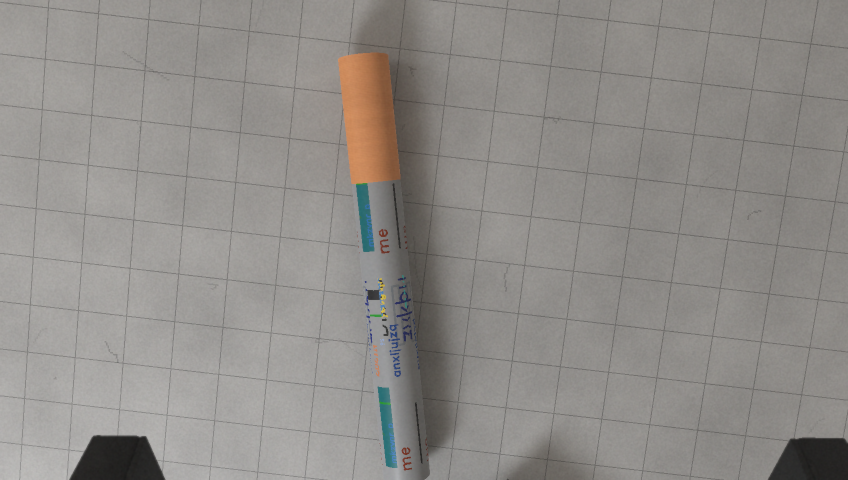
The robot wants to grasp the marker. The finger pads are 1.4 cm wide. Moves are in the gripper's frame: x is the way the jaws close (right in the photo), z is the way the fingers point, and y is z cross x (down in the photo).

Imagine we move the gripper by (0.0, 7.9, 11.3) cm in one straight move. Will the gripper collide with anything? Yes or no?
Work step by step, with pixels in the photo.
Path of the gripper's tip: (465, 459) to (448, 306)
Height above the table: 12.5 cm to -1.3 cm
After 12.1 cm, a finger hits the table at (287, 329).
Answer: Yes

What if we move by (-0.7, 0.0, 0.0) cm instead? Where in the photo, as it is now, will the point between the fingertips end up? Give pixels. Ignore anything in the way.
(427, 458)

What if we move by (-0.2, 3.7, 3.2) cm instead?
(450, 429)

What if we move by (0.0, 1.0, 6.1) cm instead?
(456, 264)
